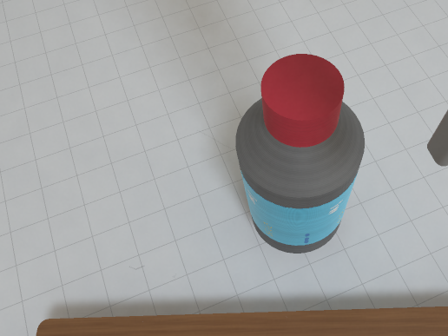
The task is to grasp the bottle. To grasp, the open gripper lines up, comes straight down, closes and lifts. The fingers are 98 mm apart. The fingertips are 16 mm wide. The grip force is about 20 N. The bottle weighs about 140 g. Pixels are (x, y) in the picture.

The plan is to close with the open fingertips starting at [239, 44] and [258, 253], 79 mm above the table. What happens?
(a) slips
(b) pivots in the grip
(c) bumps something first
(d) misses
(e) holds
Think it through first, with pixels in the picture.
Way in: clear.
The fingers overlap it by 28 mm from their tips.
They meet a corner or a slope.
That's too steep for friction to hold.
Answer: a
